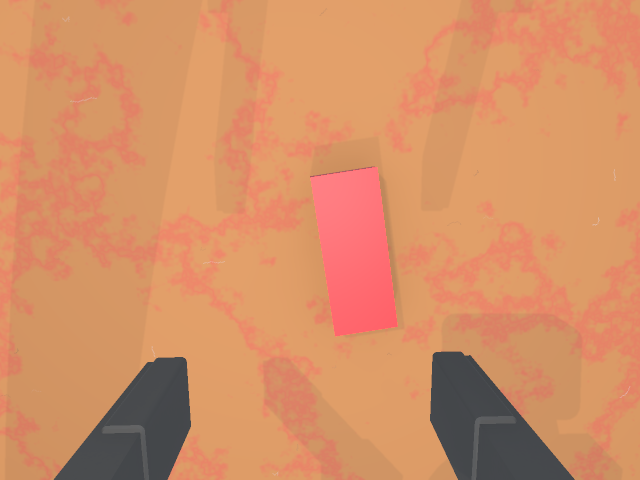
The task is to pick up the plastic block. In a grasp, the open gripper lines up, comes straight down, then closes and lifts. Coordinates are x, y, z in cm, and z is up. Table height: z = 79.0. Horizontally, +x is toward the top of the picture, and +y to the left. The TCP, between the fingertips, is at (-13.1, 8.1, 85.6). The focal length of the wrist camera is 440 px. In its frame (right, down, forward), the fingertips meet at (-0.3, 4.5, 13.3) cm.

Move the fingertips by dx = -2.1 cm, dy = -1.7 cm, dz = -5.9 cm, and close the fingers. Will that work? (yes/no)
no

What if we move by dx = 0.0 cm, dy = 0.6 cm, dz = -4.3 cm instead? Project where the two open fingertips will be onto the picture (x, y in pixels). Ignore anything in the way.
(203, 337) and (386, 333)

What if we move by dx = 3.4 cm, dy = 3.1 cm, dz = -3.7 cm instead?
(126, 256) and (324, 253)

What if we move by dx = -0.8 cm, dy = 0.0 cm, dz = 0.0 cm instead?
(190, 416) and (429, 410)

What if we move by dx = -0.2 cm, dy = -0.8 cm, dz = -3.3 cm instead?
(235, 351) and (427, 347)

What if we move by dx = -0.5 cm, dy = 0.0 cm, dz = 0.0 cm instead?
(190, 409) and (430, 403)

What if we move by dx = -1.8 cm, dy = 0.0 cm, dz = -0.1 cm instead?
(193, 444) and (427, 438)

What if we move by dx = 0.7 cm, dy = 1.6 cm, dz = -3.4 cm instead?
(170, 329) and (365, 325)
